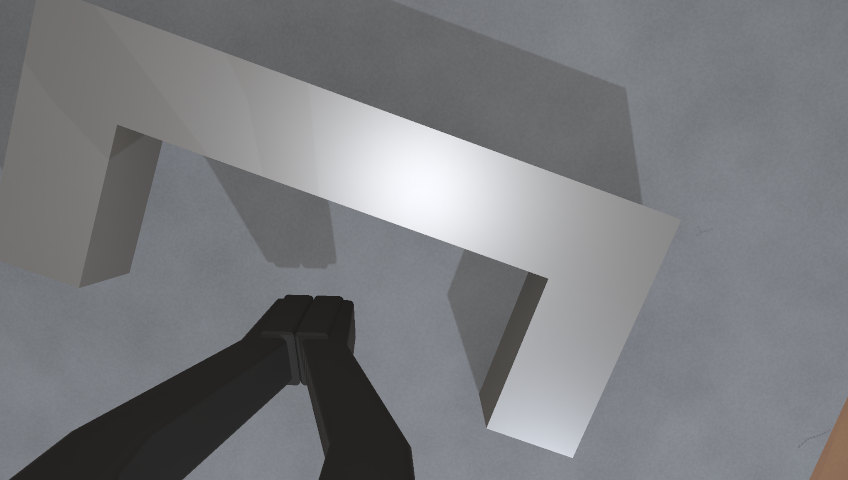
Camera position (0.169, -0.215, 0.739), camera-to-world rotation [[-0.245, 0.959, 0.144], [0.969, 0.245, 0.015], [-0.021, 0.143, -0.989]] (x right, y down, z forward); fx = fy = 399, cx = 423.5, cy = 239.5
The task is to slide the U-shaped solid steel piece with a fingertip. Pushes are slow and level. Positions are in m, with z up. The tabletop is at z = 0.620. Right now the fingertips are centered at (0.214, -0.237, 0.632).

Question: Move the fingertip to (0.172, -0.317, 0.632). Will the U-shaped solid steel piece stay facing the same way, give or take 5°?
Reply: No.
